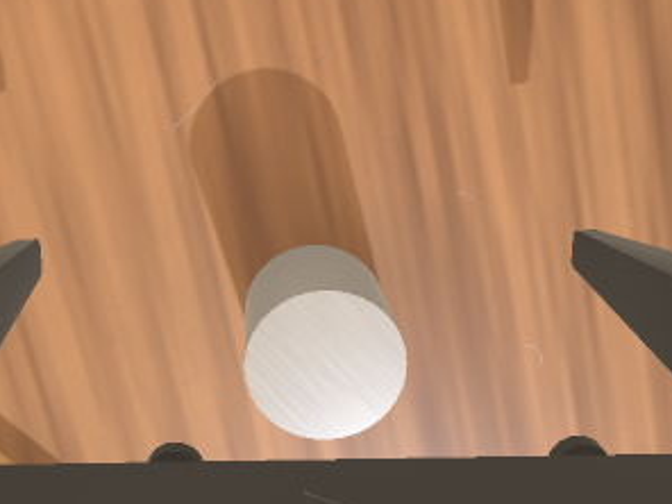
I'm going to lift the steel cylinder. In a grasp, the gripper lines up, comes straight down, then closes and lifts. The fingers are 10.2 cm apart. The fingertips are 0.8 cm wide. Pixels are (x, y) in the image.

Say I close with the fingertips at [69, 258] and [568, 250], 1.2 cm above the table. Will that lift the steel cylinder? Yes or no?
No
